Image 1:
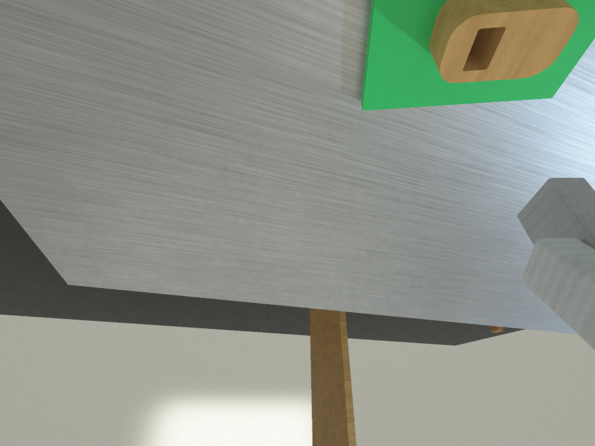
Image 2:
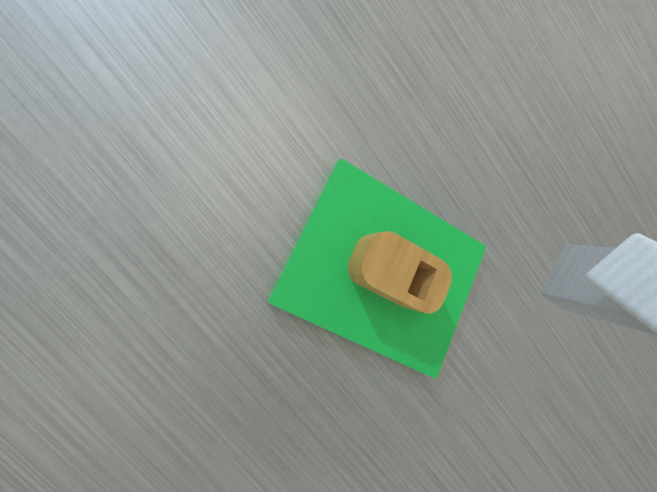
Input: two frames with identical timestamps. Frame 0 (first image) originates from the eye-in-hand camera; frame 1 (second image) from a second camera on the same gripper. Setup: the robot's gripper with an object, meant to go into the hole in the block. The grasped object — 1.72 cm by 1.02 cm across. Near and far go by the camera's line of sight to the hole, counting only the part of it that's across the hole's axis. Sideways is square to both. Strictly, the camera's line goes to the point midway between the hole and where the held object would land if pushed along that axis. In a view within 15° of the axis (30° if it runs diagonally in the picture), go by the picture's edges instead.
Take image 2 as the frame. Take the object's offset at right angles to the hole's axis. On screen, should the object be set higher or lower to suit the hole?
lower
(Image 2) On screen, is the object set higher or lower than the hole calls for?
higher
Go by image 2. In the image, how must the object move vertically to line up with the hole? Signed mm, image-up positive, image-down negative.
-5 mm
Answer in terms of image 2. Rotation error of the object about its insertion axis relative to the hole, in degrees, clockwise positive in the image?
+4
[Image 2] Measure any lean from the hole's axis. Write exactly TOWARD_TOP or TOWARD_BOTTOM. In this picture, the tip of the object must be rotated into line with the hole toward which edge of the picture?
TOWARD_BOTTOM
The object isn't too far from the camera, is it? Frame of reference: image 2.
Yes, it is.
